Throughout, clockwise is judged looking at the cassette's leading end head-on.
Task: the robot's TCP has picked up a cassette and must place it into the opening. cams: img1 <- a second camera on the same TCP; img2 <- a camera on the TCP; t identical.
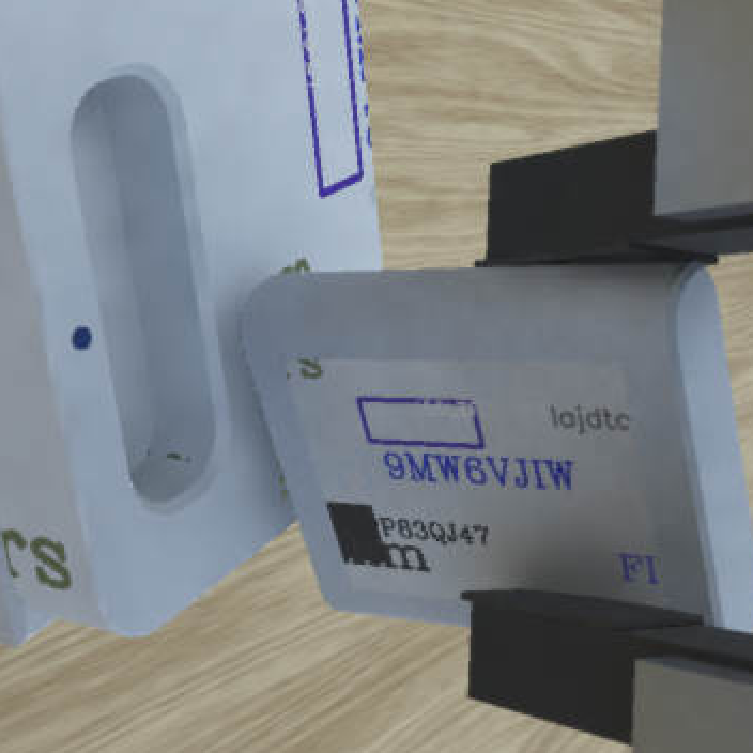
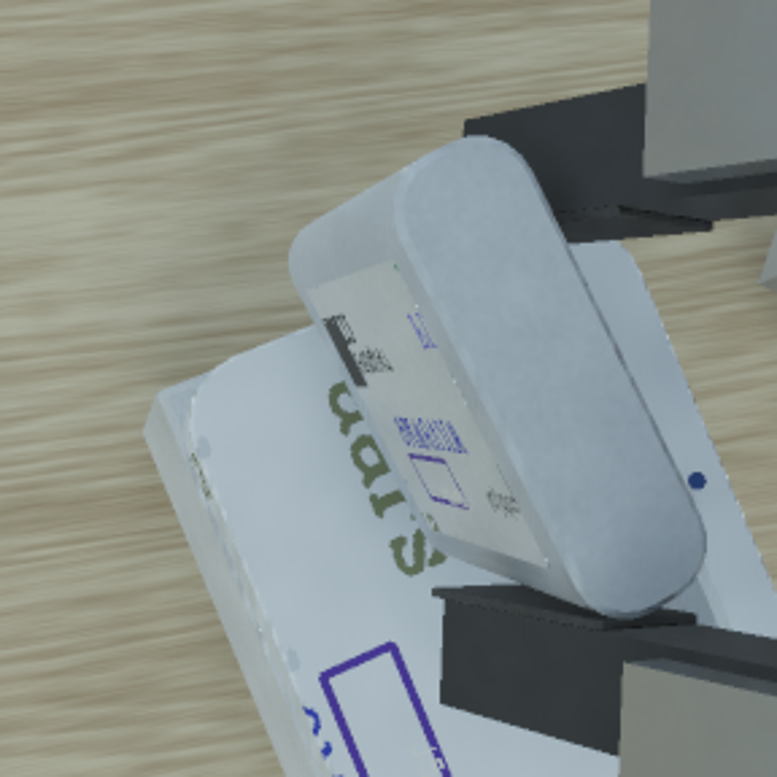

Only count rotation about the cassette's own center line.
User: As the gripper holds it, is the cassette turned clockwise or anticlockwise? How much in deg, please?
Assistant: 30 degrees clockwise
